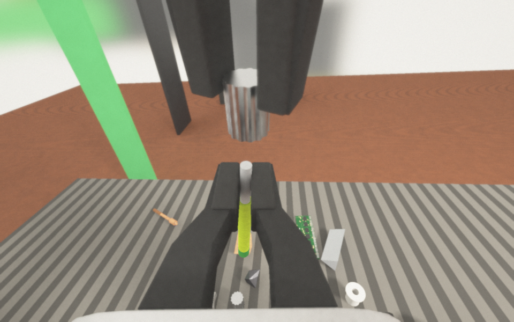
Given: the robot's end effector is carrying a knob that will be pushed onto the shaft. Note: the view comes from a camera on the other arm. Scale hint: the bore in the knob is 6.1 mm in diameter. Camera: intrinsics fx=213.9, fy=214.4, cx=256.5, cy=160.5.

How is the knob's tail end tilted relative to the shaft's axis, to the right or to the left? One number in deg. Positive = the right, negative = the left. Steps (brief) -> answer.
Leading end at [248, 130]
20 mm back along its center line: [246, 85]
If it were straight, that would be at [250, 86]
The difference has a component of 3.3 px to the left
At about 2.67 px/mm, that's 3.3 / 2.67 = 1.2 mm
Its tail end leans asin(1.2 / 20) = 3° that way, so its leading end points to the right
Final answer: -3
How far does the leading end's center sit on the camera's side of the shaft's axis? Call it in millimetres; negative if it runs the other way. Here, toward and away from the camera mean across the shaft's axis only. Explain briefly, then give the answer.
Leading end at [248, 130], shaft at [246, 165]
Gap along the axis ≈ 17.7 mm
Pushed straight on, it lands at [247, 159]
Its miss has a component of 5.9 px further from the camera
Scale that way ≈ 1.43 px/mm
Offset = 5.9 / 1.43 = 4.1 mm
Final answer: -4.1
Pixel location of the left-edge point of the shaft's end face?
[240, 165]
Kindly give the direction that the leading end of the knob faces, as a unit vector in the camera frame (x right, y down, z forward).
[0.01, 0.73, 0.68]
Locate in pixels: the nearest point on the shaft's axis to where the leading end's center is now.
[246, 135]
